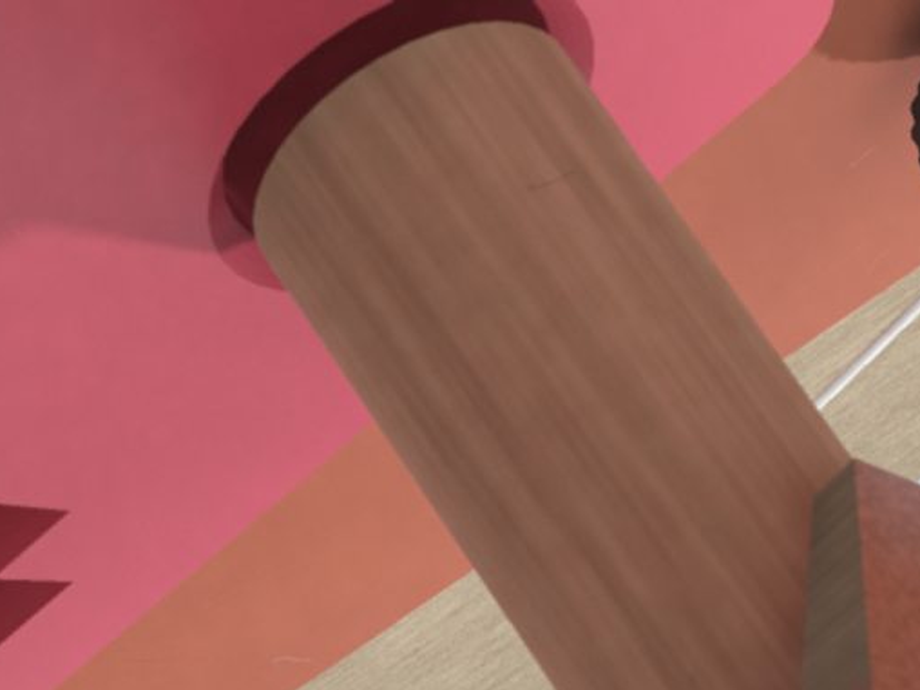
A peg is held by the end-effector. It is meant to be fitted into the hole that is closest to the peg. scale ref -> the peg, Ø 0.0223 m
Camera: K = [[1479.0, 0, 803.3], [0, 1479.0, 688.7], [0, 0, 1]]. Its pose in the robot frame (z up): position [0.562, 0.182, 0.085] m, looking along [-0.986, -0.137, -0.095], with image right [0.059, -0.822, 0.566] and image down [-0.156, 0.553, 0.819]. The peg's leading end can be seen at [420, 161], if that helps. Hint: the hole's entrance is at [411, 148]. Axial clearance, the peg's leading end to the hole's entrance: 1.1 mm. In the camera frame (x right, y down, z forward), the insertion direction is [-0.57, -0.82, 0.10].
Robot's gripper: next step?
It's lined up and straight, so slide it straight in.

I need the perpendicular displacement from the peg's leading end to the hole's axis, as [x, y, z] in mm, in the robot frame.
[0.0, 0.0, 0.0]

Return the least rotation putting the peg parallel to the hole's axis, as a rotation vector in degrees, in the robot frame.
[0, 0, 0]

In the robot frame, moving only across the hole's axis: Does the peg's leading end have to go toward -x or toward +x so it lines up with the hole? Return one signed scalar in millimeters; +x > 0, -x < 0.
0.0

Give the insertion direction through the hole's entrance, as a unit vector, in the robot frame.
[0.00, 0.00, -1.00]

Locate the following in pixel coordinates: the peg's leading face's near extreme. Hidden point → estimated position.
[358, 71]

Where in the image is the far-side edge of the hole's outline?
[462, 221]

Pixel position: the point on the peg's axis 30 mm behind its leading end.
[692, 556]

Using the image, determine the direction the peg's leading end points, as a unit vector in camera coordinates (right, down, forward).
[-0.57, -0.82, 0.09]

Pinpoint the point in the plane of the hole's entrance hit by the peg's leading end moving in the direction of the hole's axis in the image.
[411, 148]

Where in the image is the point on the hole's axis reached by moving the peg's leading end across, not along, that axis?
[420, 161]

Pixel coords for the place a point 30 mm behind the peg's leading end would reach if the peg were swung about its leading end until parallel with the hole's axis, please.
[692, 555]
